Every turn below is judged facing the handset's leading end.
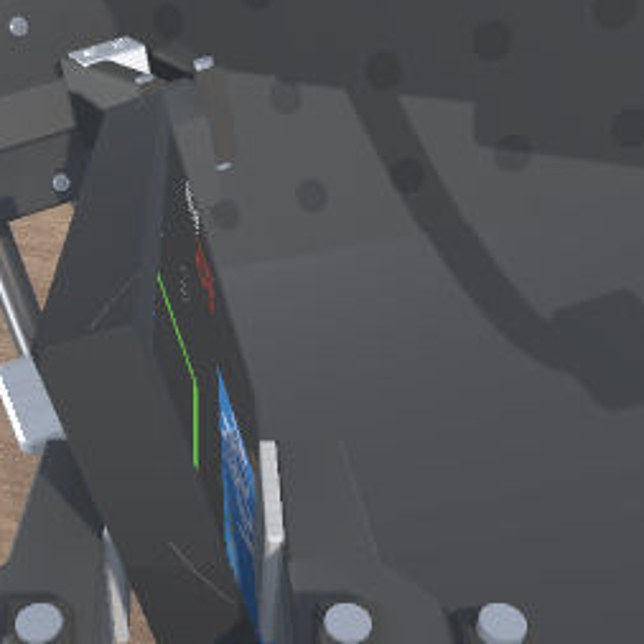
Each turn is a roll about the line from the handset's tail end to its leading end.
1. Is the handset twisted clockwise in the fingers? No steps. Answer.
yes
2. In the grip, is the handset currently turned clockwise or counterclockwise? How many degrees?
clockwise, 17°
